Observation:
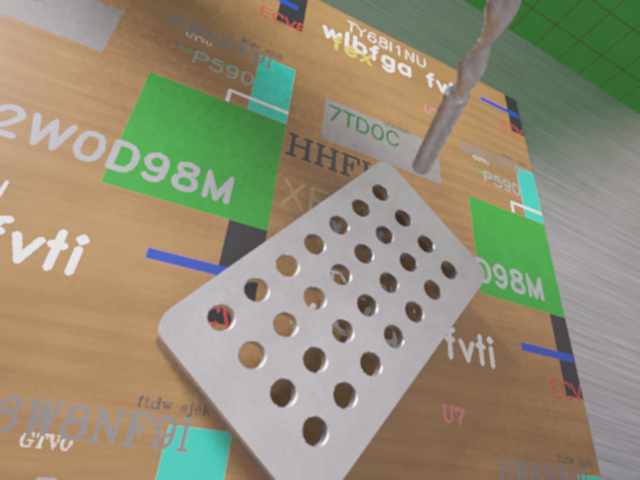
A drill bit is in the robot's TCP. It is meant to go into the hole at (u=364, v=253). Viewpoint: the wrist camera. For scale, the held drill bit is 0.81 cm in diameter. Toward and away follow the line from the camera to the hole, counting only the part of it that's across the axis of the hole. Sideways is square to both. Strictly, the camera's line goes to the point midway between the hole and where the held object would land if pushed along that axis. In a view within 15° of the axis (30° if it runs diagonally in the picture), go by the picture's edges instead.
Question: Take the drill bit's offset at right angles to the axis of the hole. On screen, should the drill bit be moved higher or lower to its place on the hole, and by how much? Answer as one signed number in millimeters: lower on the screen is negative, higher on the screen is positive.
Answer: -12.4 mm
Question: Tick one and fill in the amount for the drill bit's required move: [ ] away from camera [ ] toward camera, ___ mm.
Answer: Toward camera, 20.7 mm
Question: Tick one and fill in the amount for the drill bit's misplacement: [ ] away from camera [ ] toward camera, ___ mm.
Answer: Away from camera, 20.7 mm
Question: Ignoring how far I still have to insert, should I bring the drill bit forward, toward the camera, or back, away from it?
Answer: I should bring it forward.
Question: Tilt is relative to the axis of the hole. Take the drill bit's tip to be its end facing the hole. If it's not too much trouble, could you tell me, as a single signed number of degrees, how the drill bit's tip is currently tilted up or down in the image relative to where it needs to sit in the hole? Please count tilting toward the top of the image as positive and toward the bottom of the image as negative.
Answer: -12°
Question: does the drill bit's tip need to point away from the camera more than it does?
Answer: no
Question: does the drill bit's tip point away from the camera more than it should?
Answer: yes
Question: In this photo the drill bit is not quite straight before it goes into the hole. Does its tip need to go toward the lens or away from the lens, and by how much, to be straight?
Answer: Toward the lens, 17°
